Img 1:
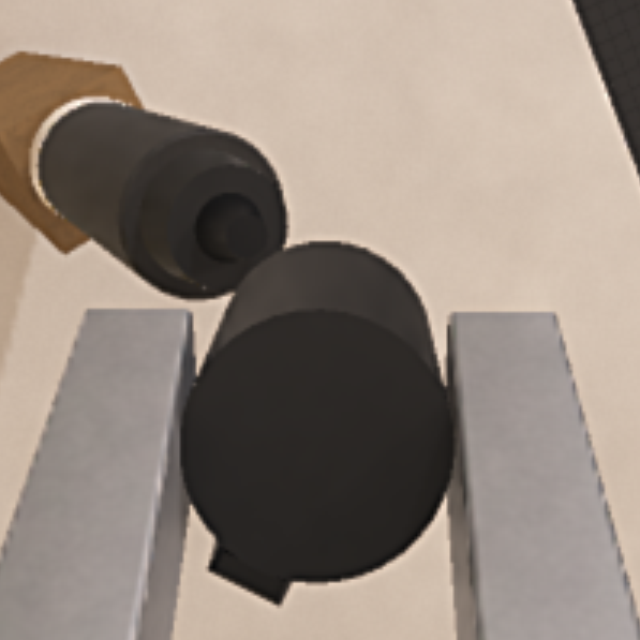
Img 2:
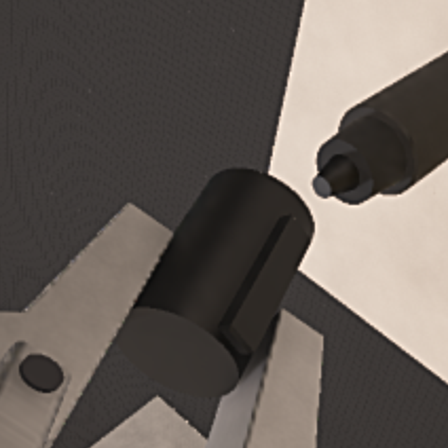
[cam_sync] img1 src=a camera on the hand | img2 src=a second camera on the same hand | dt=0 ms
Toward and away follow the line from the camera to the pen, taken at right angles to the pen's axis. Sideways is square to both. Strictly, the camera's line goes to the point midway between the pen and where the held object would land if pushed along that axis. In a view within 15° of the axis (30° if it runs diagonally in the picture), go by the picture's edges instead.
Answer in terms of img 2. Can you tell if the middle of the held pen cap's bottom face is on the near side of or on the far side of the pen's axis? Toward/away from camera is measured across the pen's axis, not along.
near side
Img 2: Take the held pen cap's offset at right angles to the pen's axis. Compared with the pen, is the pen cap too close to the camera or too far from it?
Too close
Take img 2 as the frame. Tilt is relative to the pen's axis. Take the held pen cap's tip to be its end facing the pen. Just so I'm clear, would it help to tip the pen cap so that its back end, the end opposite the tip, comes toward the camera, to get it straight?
No
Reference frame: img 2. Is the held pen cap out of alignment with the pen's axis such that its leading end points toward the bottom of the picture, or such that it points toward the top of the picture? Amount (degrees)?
21° up
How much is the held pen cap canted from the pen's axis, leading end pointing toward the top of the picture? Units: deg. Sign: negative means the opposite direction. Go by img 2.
21
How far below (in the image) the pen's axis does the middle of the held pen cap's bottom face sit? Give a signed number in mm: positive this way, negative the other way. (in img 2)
-2.4
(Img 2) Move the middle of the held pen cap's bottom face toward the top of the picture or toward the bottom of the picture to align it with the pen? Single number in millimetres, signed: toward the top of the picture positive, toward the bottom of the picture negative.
-2.4
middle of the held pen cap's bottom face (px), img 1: [325, 346]
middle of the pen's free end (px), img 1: [247, 236]
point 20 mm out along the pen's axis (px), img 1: [310, 268]
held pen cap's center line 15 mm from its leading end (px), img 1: [321, 391]
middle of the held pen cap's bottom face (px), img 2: [260, 211]
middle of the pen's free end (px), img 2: [321, 187]
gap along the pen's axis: 19.9 mm
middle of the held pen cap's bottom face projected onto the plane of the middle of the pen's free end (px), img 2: [335, 162]
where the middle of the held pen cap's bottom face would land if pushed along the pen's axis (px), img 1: [260, 304]
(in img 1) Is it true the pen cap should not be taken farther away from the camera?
Yes
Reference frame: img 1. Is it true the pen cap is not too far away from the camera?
No
